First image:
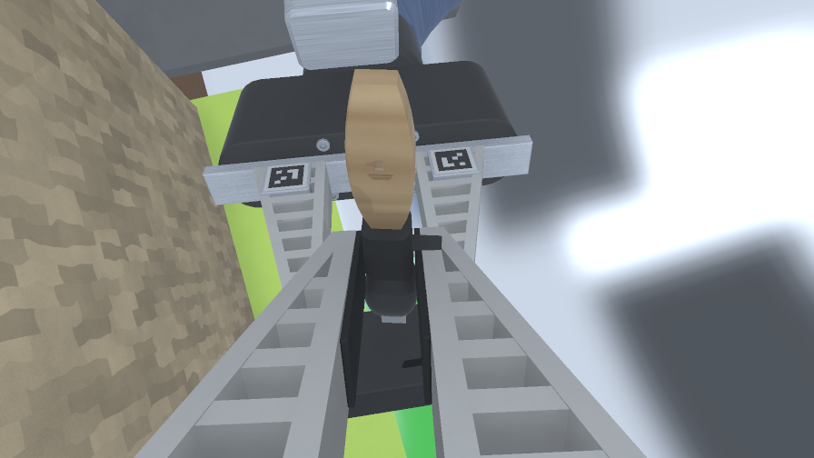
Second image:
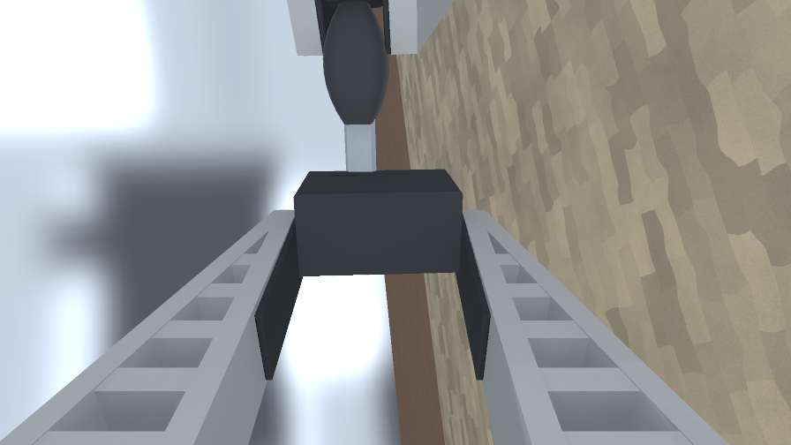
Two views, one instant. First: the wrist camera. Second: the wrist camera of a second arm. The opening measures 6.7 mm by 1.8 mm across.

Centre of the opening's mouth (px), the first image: (415, 362)
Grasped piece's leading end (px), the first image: (394, 320)
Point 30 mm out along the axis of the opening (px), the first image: (413, 300)
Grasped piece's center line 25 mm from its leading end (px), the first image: (390, 272)
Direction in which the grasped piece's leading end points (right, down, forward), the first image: [0.01, 0.55, 0.84]
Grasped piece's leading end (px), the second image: (360, 171)
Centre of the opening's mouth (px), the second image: (345, 175)
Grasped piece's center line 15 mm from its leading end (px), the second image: (357, 89)
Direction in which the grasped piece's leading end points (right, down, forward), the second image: [0.02, 0.97, 0.23]
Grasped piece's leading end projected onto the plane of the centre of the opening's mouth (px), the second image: (361, 186)
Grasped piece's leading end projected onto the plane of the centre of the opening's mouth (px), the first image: (394, 326)
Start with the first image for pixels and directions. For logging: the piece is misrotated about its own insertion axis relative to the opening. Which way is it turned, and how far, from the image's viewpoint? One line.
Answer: clockwise 12 degrees
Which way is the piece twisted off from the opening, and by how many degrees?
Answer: Clockwise, 12°
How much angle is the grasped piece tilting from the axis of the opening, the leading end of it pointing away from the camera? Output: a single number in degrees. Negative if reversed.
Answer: 4
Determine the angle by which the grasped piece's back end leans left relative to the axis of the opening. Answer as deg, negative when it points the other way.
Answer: -1
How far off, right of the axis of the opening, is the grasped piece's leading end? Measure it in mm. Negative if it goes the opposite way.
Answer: -4.4
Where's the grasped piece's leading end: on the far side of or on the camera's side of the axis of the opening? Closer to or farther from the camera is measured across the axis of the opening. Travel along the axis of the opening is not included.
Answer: Far side
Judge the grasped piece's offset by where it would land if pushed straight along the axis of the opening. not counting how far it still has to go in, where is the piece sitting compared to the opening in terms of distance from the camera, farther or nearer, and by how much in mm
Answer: farther, 9.8 mm
